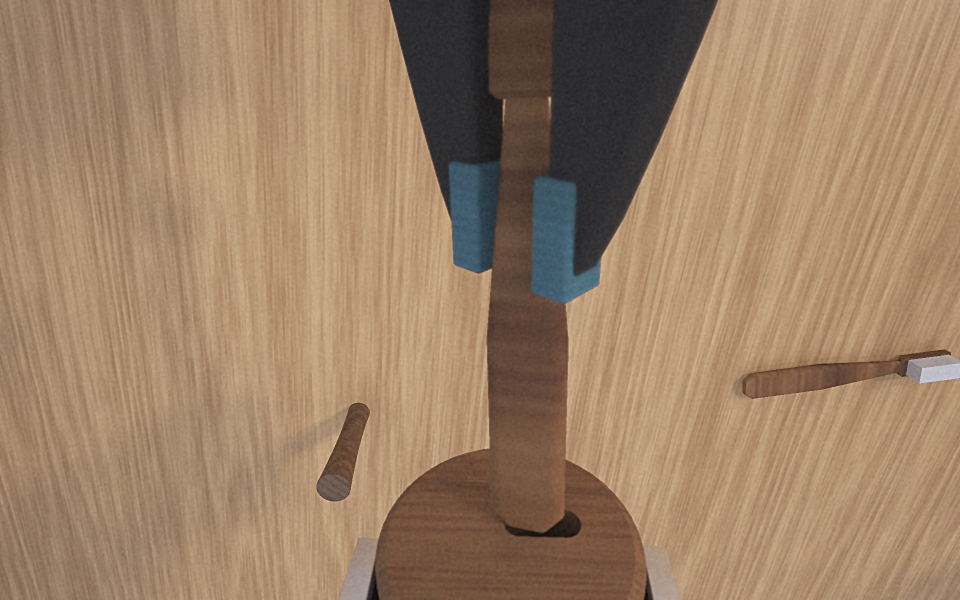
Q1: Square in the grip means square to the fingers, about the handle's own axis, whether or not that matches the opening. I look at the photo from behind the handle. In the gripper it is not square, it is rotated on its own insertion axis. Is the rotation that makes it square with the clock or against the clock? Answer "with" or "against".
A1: with
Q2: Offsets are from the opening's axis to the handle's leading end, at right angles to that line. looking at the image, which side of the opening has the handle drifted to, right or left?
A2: left
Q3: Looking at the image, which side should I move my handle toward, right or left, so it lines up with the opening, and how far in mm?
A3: Right, 3.1 mm
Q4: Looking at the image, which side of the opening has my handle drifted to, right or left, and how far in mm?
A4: Left, 3.1 mm
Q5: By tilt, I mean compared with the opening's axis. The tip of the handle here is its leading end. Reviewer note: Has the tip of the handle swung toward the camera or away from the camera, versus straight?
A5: The tip has swung 9° toward the camera.
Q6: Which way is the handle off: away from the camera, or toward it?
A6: toward
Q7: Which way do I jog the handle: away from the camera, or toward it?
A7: away
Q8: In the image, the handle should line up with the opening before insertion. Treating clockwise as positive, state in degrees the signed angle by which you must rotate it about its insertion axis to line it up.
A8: -15°
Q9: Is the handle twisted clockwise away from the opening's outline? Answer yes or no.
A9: Yes
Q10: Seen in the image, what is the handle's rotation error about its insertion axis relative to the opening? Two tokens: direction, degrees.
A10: clockwise 15
